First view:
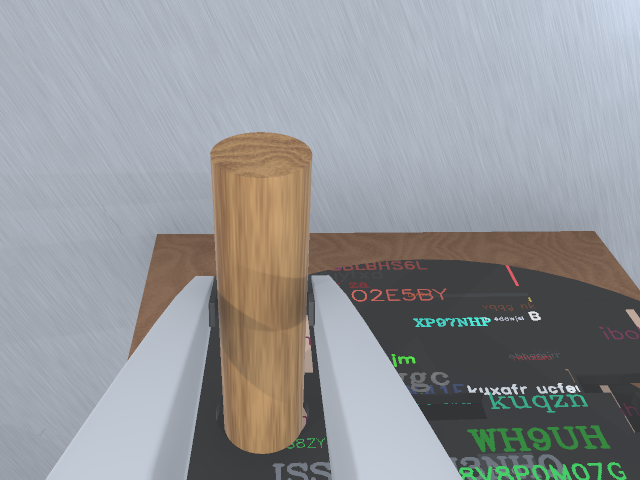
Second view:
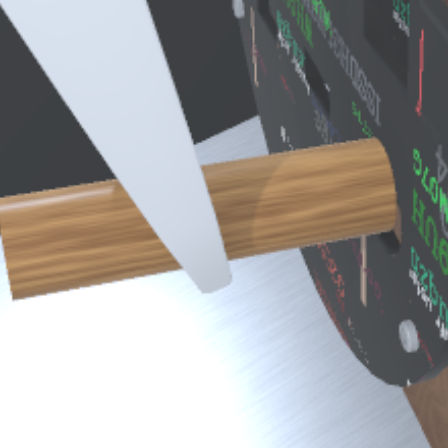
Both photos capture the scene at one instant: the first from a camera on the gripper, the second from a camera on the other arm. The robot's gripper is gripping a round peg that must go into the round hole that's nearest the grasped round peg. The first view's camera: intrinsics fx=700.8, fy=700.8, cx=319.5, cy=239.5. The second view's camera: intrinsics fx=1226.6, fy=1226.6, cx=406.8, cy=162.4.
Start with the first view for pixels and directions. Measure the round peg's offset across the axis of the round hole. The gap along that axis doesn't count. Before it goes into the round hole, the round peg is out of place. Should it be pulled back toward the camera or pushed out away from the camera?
Pushed out
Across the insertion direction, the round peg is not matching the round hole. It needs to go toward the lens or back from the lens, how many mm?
Back from the lens, 3.5 mm.
